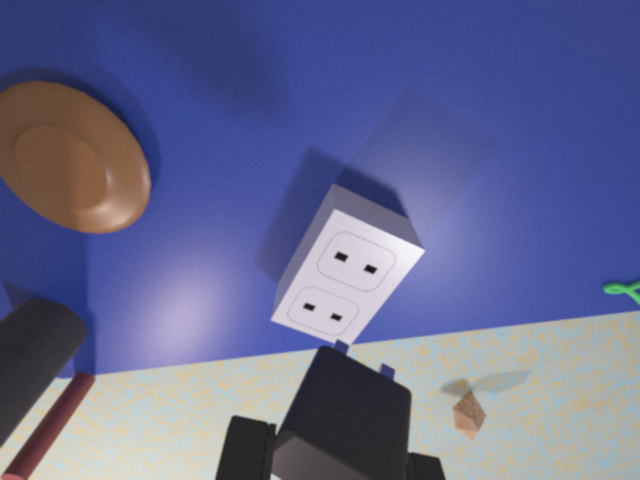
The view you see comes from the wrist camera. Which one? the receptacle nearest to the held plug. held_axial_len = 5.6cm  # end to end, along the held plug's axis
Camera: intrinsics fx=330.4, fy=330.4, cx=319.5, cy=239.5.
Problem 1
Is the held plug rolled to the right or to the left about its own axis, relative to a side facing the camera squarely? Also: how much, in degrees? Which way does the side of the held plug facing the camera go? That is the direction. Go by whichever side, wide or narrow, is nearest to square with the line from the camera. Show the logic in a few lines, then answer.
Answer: Across its tip, its midline runs from [335, 340] to [393, 371]
Square to the camera, that would run from [334, 345] to [395, 367]
So it's rolled about 12° to the right
=> 12° right

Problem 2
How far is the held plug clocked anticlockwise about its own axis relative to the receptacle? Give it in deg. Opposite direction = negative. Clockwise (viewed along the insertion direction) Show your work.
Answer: Across its tip, its midline runs from [335, 340] to [393, 371]
Matched to the receptacle, that would run from [337, 338] to [391, 373]
So it's rolled about 7° anticlockwise
=> +7

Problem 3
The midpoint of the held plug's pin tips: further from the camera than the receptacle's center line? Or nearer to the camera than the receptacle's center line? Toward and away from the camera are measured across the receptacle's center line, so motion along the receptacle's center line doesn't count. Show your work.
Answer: Tip at [364, 356], receptacle at [356, 263]
Gap along the axis ≈ 79.3 mm
Pushed straight in, it lands at [351, 256]
Its miss has a component of 6.9 px nearer to the camera
Scale that way ≈ 1.26 px/mm
Offset = 6.9 / 1.26 = 5.5 mm
=> Nearer

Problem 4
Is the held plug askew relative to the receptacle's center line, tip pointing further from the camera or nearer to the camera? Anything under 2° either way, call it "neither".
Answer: Further

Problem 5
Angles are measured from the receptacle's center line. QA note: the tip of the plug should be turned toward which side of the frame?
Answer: Left

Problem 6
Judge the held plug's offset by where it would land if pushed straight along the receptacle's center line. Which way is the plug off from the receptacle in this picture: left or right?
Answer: left

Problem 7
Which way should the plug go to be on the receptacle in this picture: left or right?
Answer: right

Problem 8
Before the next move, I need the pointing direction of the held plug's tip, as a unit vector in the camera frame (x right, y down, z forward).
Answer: [0.31, -0.36, 0.88]

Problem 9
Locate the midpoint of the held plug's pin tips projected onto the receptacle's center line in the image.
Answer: [370, 363]

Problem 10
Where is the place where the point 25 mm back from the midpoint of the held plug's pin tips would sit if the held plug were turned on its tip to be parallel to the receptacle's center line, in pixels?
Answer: [371, 409]

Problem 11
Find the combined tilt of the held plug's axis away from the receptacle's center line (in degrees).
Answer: 19
